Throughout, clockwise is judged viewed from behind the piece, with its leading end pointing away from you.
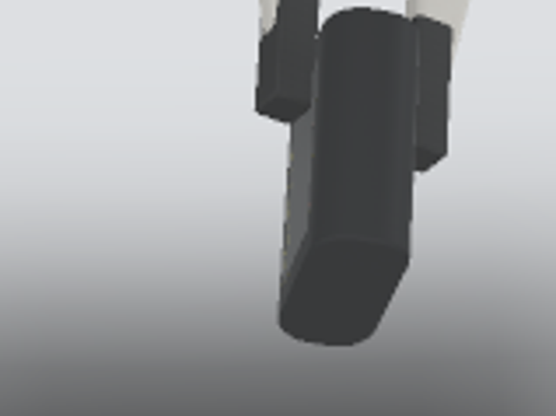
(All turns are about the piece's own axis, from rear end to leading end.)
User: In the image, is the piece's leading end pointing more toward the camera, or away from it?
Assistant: Toward

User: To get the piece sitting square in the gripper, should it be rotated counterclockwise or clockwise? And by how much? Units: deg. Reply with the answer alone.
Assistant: 18° counterclockwise
